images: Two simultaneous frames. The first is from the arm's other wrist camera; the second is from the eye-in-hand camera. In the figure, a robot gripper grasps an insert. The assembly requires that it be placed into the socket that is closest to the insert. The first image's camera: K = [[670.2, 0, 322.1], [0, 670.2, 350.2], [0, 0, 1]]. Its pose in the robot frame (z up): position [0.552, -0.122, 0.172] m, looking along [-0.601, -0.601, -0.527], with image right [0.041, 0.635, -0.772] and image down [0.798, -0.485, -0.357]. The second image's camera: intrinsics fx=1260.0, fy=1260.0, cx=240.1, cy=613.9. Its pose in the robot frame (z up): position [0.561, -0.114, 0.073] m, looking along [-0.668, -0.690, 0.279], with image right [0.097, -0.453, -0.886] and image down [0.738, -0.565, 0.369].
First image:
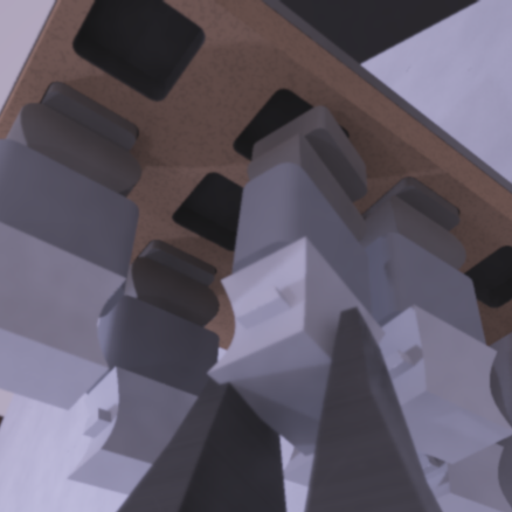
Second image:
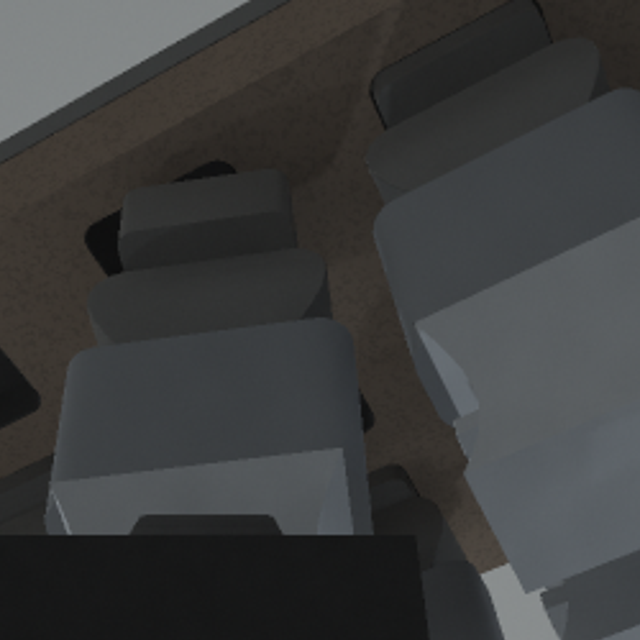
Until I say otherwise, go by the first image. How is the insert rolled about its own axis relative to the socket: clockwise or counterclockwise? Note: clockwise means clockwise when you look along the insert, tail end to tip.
clockwise
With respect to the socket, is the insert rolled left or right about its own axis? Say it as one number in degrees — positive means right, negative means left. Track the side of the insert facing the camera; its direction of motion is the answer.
+18
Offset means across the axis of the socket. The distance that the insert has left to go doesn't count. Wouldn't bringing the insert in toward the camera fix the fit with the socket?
Yes
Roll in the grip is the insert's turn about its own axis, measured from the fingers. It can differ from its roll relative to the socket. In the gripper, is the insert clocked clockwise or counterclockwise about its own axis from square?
counterclockwise
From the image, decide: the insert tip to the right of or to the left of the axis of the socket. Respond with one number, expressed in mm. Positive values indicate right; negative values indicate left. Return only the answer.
+4.8
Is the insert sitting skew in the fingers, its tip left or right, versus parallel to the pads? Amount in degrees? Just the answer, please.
0°
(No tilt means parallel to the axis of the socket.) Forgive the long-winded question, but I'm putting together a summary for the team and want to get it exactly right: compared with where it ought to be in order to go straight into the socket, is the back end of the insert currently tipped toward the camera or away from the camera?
Toward
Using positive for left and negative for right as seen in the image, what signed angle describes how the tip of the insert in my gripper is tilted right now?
-2°
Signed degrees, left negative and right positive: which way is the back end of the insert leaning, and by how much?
-2°
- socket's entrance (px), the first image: [290, 141]
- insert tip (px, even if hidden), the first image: [310, 155]
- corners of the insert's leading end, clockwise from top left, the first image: [252, 144], [322, 102], [365, 166], [299, 202]
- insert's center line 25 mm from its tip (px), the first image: [308, 217]
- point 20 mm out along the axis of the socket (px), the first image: [291, 194]
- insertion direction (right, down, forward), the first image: [-0.03, -0.81, 0.59]
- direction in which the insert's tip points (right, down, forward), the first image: [0.00, -0.74, 0.67]
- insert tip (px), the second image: [217, 248]
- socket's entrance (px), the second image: [190, 258]
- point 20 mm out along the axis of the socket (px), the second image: [203, 347]
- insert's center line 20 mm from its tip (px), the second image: [215, 338]
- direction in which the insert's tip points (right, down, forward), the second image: [0.00, -0.74, 0.67]
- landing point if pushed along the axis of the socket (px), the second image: [214, 232]
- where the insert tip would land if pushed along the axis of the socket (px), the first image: [309, 146]
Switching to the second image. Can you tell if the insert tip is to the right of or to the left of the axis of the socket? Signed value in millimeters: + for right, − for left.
+3.7
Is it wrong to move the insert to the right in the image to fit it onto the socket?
Yes
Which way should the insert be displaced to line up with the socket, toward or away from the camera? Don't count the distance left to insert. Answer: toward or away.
away
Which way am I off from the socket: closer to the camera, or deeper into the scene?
Closer to the camera.
